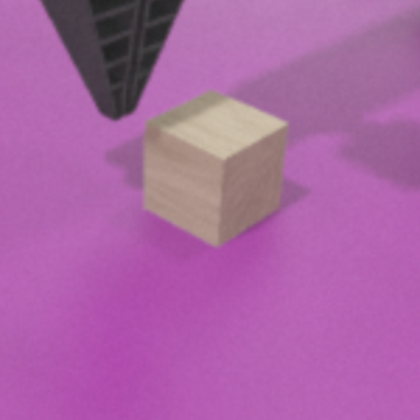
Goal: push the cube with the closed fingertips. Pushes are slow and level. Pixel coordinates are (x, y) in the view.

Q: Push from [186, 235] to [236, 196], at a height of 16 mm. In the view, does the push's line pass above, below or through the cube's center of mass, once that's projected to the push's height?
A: Below it

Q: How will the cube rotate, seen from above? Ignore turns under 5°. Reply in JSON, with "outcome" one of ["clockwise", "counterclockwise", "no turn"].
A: {"outcome": "counterclockwise"}
